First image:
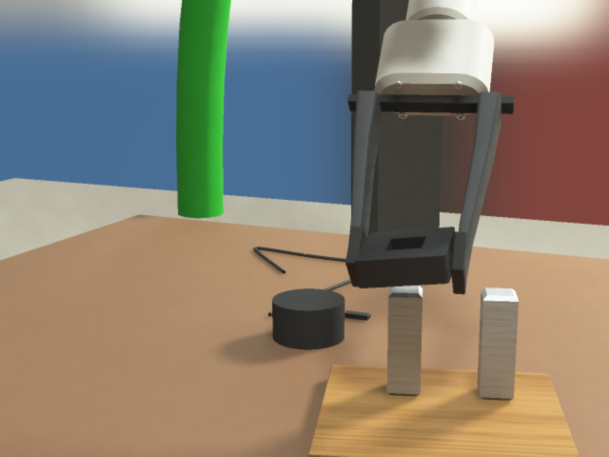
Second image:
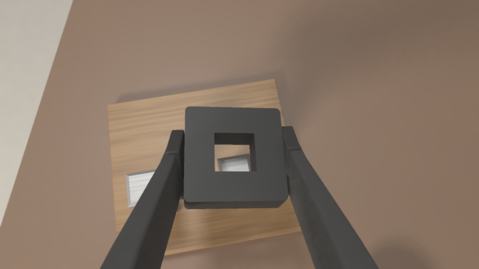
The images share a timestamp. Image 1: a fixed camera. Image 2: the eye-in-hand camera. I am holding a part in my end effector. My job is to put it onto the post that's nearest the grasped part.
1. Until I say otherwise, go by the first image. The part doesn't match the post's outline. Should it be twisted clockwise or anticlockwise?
anticlockwise
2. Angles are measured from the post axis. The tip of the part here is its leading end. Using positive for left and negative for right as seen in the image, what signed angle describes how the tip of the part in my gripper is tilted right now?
-8.1°
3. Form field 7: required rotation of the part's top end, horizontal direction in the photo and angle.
Right, 8.1°
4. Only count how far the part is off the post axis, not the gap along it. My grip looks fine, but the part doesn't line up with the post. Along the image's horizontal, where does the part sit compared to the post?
To the right of it.
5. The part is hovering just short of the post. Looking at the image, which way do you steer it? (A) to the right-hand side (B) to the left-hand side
B
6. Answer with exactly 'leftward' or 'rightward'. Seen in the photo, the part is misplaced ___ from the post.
rightward
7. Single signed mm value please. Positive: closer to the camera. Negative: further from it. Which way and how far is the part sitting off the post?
2.2
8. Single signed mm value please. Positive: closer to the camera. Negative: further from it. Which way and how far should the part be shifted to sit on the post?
-2.2
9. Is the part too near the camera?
Yes
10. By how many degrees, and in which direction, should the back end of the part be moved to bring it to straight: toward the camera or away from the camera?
4.1°, away from the camera
